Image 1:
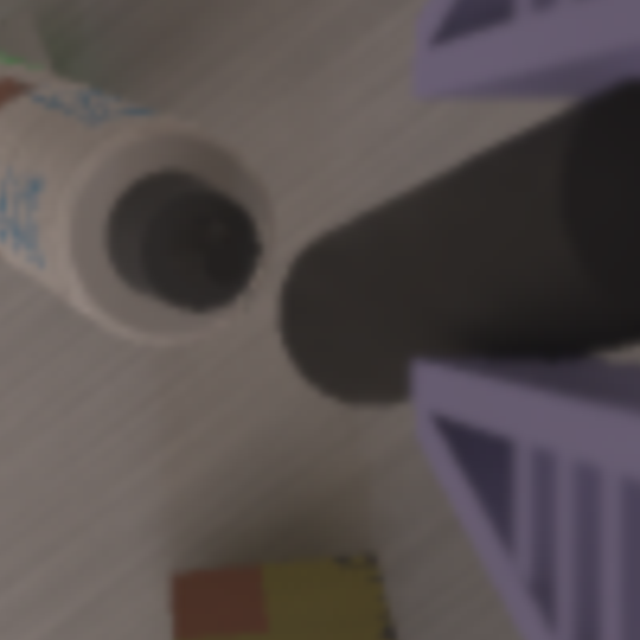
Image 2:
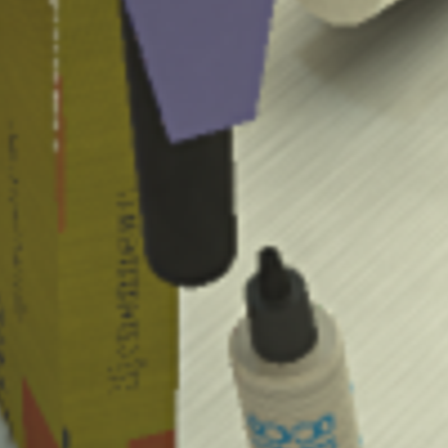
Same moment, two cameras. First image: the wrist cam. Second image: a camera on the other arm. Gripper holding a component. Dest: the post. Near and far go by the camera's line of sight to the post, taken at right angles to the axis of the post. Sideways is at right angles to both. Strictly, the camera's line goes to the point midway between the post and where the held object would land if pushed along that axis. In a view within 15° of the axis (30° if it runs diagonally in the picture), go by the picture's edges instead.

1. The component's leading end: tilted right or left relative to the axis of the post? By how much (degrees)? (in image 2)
Left, 5°
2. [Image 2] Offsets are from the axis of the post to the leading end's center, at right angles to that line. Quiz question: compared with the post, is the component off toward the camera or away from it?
Away from it
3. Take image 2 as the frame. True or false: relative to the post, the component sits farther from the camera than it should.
True
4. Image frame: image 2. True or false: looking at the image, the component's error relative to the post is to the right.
False
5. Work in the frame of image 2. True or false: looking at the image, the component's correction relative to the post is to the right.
True
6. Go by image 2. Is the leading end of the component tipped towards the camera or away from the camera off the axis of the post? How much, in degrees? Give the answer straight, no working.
Away, 12°
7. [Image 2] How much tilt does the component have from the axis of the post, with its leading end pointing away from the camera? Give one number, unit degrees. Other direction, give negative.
+12
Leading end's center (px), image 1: (368, 314)
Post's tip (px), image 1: (224, 263)
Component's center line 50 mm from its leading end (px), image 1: (632, 216)
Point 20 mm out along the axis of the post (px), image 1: (322, 312)
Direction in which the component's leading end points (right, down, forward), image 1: [-0.12, 0.10, 0.99]
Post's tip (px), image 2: (268, 254)
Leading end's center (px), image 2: (190, 249)
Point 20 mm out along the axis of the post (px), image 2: (241, 114)
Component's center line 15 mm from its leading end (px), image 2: (184, 166)
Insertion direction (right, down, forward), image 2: [0.14, 0.57, 0.81]
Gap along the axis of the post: 1 mm
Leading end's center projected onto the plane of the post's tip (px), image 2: (192, 256)
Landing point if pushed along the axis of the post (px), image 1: (362, 312)
